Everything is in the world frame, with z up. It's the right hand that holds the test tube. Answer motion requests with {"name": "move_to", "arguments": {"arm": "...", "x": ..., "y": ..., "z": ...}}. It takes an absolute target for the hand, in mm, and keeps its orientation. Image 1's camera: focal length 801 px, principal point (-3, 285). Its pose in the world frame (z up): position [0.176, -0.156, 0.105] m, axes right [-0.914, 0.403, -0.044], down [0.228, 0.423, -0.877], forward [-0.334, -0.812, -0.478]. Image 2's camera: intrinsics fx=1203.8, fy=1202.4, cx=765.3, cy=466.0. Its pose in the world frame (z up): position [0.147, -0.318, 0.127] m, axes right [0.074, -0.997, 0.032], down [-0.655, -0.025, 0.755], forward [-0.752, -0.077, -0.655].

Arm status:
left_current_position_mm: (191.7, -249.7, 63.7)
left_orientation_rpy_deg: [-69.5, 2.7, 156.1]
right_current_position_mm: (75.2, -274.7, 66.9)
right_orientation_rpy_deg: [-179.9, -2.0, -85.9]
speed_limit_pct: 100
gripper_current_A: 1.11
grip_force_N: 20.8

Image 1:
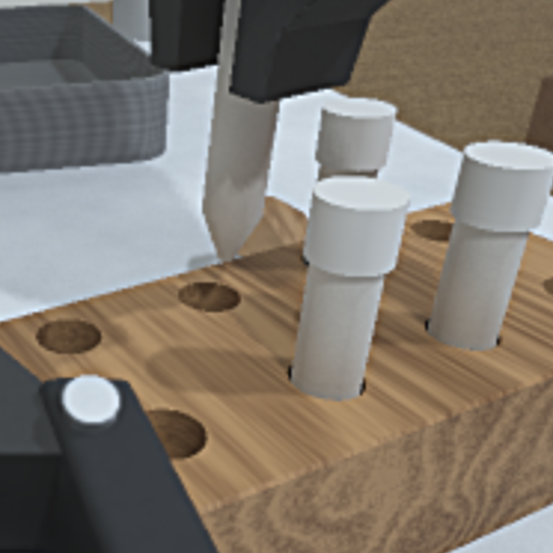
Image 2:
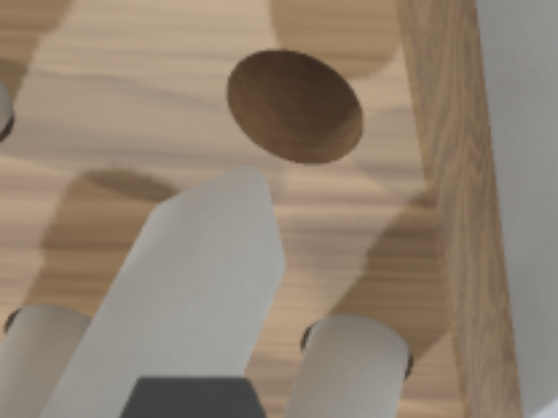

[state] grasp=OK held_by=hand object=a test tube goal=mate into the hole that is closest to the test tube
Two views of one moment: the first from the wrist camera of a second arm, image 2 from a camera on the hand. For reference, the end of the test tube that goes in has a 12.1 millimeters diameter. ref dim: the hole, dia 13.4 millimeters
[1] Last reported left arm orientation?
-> [-69.5, 2.7, 156.1]
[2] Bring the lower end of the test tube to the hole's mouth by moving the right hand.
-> {"name": "move_to", "arguments": {"arm": "right", "x": 76.6, "y": -277.1, "z": 56.9}}
